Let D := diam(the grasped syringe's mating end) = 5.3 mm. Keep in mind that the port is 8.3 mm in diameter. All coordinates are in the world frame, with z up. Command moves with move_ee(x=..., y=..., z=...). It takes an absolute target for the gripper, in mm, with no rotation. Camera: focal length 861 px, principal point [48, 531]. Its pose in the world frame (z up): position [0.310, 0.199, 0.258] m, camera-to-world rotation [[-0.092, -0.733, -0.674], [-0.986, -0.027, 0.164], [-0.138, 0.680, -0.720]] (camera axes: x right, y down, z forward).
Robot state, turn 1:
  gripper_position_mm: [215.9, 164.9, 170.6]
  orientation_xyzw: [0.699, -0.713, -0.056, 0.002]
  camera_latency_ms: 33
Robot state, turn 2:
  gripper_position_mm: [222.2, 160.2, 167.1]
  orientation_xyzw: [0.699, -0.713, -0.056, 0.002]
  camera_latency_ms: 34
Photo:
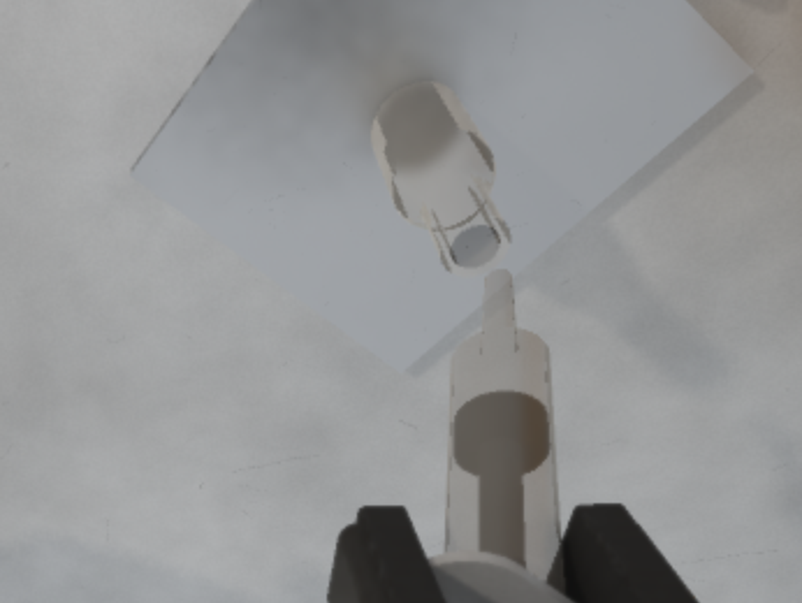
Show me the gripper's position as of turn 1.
[215.9, 164.9, 170.6]

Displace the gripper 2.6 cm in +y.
move_ee(x=222.2, y=186.2, z=167.1)
